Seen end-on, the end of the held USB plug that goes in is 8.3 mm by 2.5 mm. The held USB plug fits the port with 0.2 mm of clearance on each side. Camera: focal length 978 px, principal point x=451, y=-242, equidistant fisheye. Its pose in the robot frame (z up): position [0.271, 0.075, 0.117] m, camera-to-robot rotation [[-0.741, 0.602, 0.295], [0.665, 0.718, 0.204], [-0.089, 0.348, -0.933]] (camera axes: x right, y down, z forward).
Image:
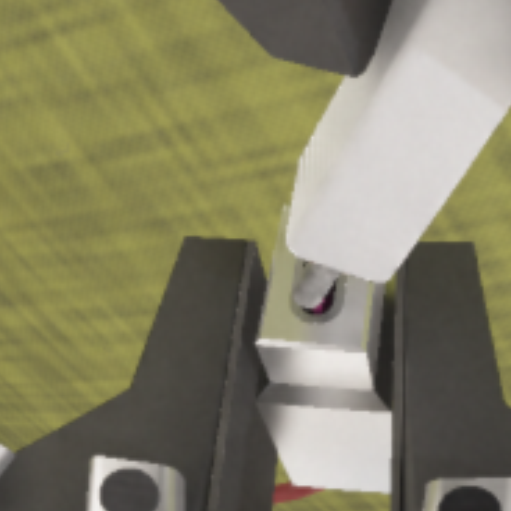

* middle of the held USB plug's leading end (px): x=308, y=271
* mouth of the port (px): x=321, y=273
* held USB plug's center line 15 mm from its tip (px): x=382, y=153
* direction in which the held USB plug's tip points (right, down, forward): [-0.44, 0.85, 0.27]
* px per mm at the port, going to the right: 11.7
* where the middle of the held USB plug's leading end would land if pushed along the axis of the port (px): x=313, y=291
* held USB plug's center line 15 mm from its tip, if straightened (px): x=281, y=162

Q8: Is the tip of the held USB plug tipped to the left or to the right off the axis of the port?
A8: left

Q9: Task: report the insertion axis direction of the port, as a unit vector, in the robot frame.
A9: [0.65, 0.74, -0.14]

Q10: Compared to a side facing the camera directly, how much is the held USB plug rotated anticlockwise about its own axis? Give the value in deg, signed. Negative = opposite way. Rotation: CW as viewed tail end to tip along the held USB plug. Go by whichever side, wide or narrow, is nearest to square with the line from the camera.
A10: +18

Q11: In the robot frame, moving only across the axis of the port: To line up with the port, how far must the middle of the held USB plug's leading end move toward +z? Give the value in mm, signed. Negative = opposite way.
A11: -1.9

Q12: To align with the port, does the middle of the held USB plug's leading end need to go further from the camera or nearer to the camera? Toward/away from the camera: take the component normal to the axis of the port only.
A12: further

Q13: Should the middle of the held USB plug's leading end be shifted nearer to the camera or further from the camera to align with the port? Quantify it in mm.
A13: 1.7 mm further

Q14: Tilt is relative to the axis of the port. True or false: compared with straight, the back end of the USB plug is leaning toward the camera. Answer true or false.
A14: false

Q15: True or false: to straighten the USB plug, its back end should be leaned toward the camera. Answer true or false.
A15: true

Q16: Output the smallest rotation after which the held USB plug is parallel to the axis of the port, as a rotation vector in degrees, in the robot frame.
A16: [-7, 11, 26]

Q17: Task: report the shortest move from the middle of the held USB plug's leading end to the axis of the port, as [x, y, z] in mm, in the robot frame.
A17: [-0.4, 0.0, -1.9]
